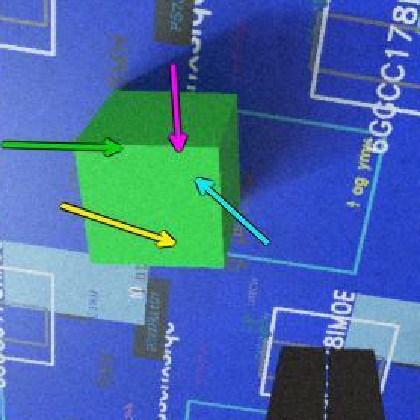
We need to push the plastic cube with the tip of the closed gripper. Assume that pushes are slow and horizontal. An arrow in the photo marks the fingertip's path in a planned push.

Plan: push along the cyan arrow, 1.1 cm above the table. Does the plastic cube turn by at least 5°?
No.
